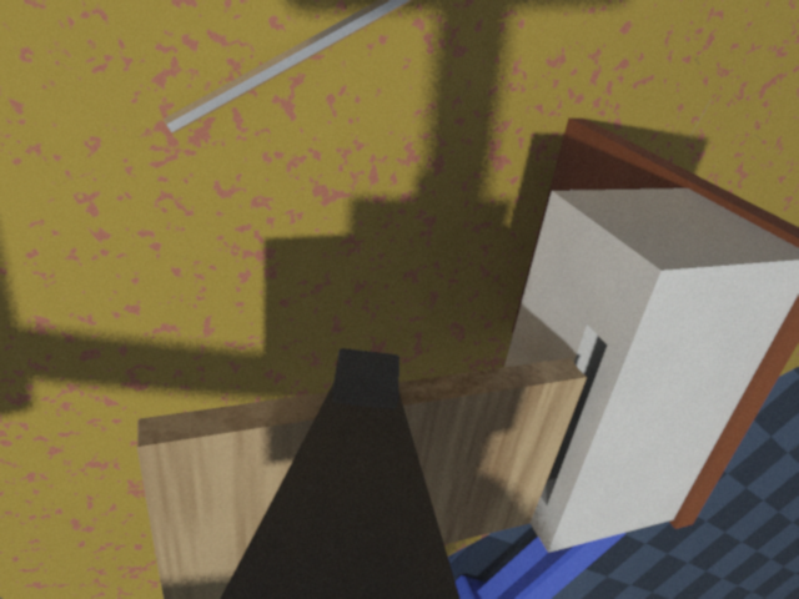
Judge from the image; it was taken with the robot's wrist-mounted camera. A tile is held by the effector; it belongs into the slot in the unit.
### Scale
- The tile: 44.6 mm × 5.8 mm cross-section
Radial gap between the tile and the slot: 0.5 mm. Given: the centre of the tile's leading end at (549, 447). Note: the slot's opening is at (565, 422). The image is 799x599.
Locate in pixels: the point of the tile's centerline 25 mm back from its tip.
(442, 468)
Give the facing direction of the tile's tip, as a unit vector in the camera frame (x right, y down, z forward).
[0.94, -0.08, 0.34]
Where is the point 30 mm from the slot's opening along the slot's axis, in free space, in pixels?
(435, 444)
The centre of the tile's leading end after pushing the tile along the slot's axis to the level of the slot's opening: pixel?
(559, 445)
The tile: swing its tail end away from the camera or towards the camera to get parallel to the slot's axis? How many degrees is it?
0°
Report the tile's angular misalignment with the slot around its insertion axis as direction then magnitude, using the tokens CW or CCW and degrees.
CW 2
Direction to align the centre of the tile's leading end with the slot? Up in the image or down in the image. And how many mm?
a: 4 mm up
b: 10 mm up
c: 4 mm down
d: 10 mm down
a
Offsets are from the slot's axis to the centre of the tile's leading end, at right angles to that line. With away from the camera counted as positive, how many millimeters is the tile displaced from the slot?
4 mm
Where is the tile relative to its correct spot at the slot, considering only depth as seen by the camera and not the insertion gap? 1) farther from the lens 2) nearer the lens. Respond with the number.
1
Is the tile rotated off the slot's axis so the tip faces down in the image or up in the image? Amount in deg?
0°
